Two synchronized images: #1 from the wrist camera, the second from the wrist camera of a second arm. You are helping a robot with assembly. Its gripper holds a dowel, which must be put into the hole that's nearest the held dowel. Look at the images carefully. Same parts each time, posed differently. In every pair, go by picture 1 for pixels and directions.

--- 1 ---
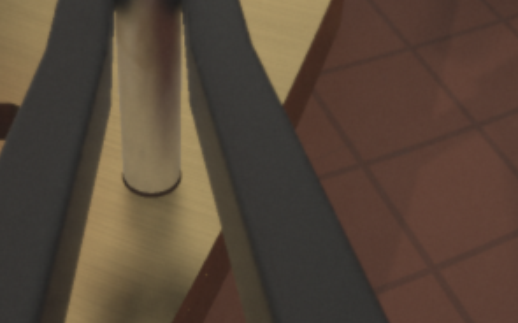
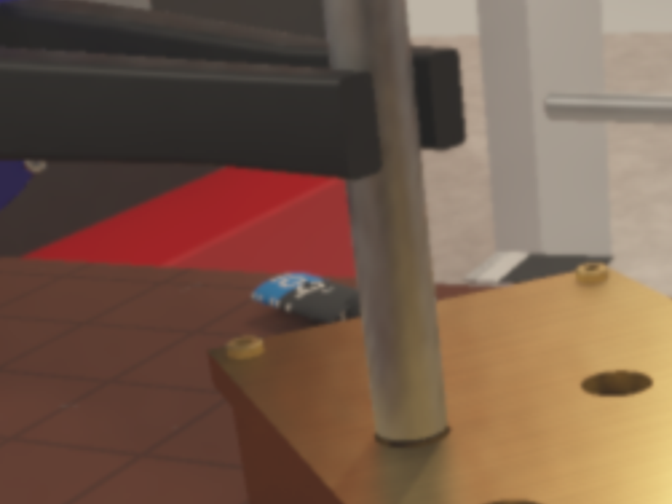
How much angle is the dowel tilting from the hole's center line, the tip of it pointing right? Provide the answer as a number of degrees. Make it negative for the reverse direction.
0.0
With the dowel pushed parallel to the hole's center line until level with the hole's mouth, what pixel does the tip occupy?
[151, 175]

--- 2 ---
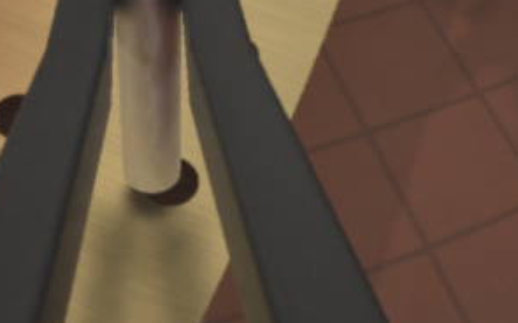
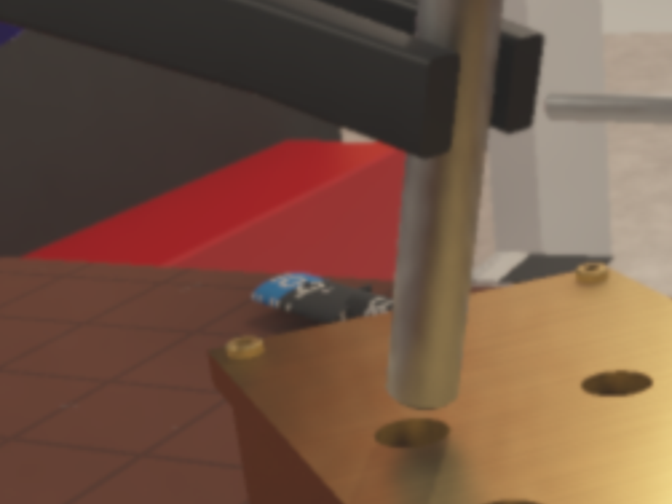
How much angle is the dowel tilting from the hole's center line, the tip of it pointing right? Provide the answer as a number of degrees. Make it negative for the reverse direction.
2.3
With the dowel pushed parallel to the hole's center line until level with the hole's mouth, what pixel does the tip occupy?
[151, 185]

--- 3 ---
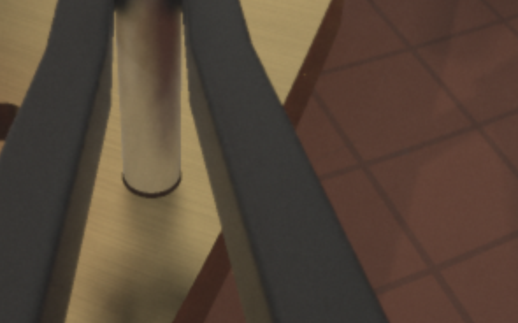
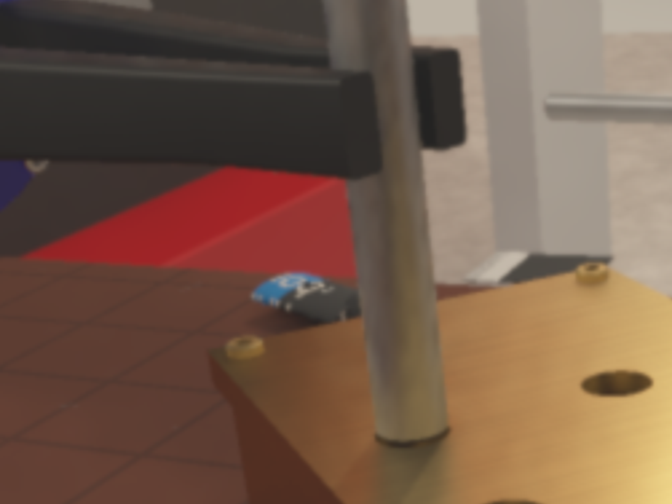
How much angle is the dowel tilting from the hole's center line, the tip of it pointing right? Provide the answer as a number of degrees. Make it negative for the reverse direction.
0.0
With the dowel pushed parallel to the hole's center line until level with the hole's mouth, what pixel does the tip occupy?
[151, 175]
